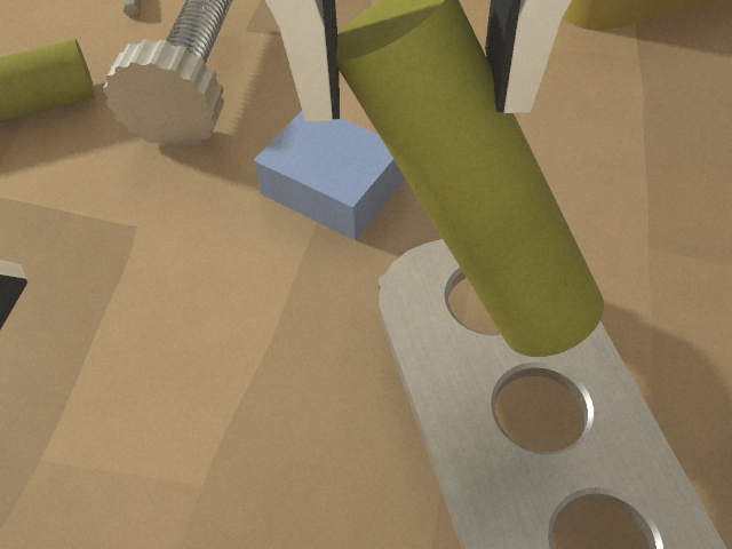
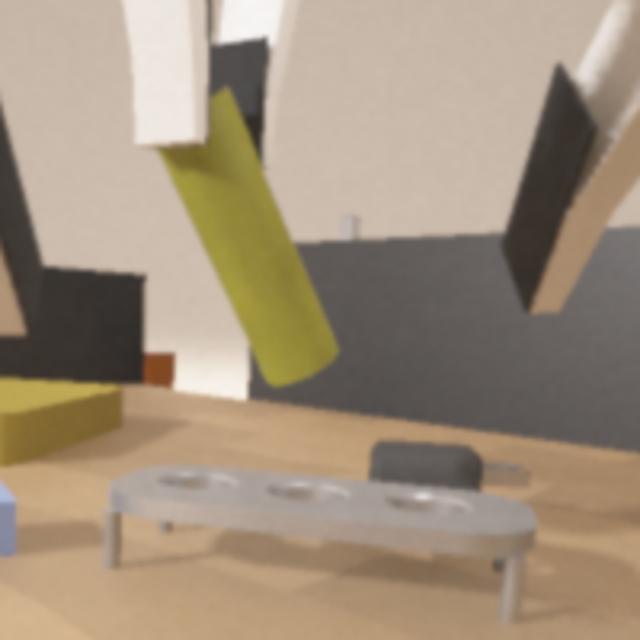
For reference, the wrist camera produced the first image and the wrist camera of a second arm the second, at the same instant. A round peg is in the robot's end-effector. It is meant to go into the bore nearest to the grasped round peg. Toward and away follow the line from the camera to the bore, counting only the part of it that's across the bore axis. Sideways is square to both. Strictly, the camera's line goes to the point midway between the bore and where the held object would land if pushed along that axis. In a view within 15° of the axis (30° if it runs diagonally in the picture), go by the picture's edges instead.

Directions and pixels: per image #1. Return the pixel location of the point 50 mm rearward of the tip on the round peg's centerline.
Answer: [447, 125]
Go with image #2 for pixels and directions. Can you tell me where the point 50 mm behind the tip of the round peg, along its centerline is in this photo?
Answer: [225, 194]
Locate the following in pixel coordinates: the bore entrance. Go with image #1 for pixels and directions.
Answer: [541, 406]
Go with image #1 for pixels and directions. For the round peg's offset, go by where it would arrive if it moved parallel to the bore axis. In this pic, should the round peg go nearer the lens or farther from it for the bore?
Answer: Nearer
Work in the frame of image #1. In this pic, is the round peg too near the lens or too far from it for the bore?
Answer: Too far
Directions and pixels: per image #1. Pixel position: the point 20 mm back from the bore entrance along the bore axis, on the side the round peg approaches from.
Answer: [555, 366]
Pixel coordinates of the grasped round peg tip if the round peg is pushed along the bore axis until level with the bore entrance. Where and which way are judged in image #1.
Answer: [527, 396]
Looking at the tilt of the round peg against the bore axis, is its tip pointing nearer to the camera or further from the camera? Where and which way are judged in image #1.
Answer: Nearer
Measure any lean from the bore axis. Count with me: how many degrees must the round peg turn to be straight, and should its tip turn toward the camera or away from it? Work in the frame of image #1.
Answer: 3 degrees, away from the camera.
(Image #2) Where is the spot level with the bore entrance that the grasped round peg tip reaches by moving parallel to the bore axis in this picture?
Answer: [294, 492]
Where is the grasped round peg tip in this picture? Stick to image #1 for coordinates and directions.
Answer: [551, 316]
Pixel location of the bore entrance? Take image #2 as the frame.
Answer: [307, 491]
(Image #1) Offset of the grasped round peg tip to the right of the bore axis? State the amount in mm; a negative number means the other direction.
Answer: -4
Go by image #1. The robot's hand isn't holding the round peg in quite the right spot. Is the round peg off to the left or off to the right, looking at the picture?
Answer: It's off to the left.
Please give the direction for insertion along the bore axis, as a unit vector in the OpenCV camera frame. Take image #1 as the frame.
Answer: [0.03, 0.58, 0.81]
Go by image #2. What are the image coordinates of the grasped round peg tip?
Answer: [301, 364]
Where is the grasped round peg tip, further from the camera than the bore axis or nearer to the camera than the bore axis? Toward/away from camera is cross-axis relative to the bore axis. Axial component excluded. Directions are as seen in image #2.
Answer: Nearer
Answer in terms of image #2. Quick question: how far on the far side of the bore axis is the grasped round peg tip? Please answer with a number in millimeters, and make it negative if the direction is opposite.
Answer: -2
